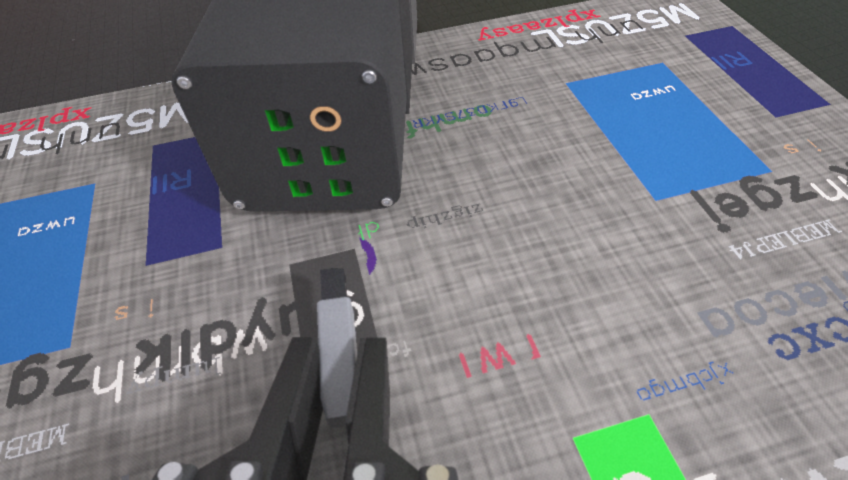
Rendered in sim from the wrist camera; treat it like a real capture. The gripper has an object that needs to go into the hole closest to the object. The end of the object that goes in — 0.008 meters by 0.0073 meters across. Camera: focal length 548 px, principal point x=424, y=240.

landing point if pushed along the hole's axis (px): x=346, y=188
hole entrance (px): x=341, y=187
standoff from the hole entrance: 38.8 mm
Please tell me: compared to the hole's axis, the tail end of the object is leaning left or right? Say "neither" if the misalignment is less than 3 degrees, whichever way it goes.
right
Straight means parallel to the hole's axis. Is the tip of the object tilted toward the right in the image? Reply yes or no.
no
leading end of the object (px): x=333, y=274
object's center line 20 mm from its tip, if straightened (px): x=325, y=329
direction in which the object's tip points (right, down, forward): [-0.15, -0.78, 0.60]
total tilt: 10 degrees
